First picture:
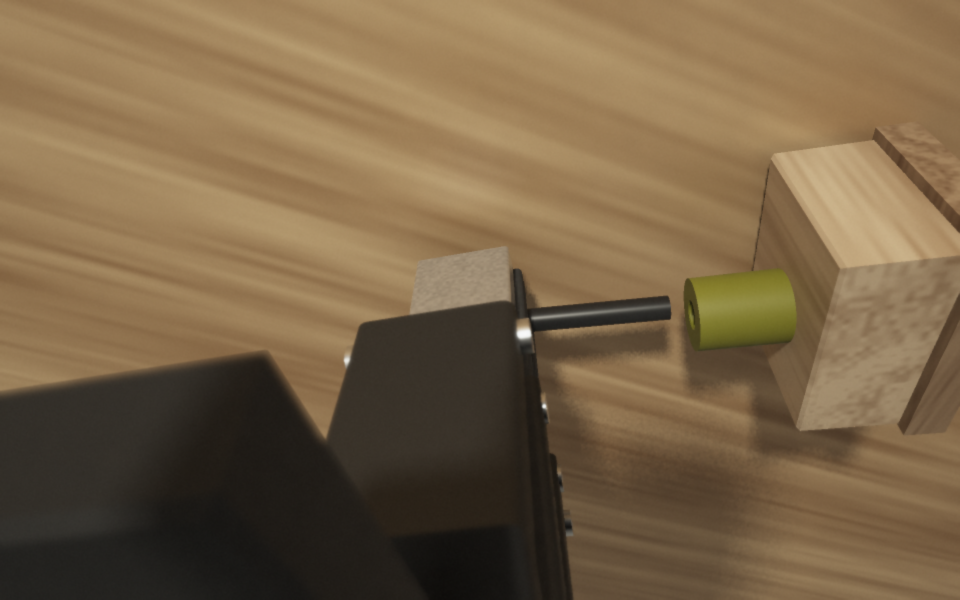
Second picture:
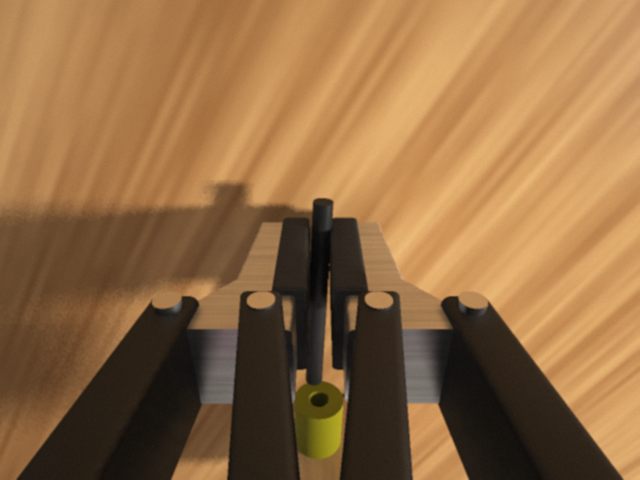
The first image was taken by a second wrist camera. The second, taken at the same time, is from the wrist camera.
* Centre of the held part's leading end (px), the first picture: (668, 307)
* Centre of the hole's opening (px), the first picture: (691, 314)
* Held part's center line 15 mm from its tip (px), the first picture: (585, 315)
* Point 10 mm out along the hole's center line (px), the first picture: (633, 320)
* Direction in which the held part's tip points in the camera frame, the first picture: [0.99, -0.10, -0.13]
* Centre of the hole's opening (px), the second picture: (318, 399)
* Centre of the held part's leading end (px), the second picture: (313, 379)
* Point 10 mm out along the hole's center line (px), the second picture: (319, 370)
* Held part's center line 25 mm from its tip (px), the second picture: (317, 302)
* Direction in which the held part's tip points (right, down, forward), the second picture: [-0.05, 0.89, 0.46]
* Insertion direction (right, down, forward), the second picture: [-0.03, 0.89, 0.46]
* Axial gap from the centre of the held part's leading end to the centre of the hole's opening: 3.1 mm
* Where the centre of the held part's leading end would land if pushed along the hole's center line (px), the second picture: (313, 387)
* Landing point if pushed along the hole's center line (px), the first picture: (686, 305)
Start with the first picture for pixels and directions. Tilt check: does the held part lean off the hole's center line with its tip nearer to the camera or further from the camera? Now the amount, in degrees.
1 degree further
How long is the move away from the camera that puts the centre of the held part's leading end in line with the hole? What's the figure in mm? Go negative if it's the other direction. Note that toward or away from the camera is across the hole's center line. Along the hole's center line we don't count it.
-3.7
